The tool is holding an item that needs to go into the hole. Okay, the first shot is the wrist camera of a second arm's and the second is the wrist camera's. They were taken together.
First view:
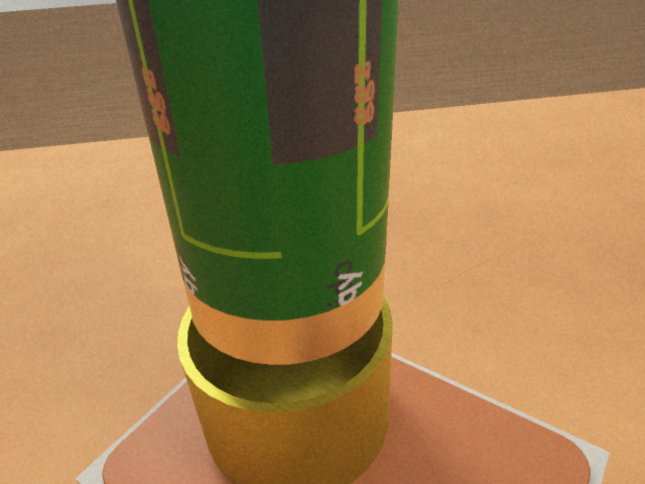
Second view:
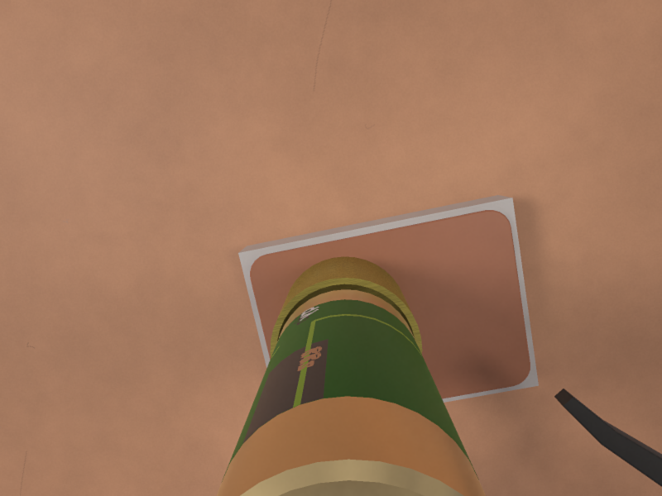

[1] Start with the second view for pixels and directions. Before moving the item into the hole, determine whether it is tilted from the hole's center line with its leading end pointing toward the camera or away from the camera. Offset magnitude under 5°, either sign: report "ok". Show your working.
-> Leading end at (346, 355)
50 mm back along its center line: (347, 423)
If it were straight, that would be at (347, 427)
The difference has a component of 4.3 px toward the camera
At about 3.23 px/mm, that's 4.3 / 3.23 = 1.3 mm
Its rear end leans asin(1.3 / 50) = 1° that way, so its leading end points away from the camera
Answer: ok
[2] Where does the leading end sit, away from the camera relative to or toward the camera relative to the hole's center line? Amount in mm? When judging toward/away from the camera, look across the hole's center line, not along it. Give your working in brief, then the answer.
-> The second view: leading end at (346, 355), hole at (345, 351)
The first view: leading end at (287, 296), hole at (285, 321)
Let g be the gap along the axis, d the offset away from the second view's camera, and s the offset to the right in the second view
s ≈ 0.1 mm
In the second view it looks 1.6 mm out along the axis: 0.39 g + 0.92 d = 1.6
In the first view it looks 6.8 mm out along the axis: 0.72 g - 0.42 d - 0.56 s = 6.8
Solving: g = 8.4 mm, d = -1.8 mm
Answer: toward, 1.8 mm
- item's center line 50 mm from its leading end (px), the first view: (273, 131)
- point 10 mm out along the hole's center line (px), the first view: (282, 295)
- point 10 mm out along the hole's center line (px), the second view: (346, 361)
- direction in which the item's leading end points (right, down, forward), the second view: [0.02, -0.15, 0.99]
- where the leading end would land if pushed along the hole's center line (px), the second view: (345, 347)
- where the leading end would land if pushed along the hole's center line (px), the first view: (290, 317)
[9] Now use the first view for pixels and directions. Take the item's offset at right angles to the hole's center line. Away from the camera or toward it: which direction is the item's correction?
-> Toward the camera.
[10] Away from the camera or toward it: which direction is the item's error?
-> Away from the camera.
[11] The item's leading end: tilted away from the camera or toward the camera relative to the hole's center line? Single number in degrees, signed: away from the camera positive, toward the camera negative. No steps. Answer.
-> -1
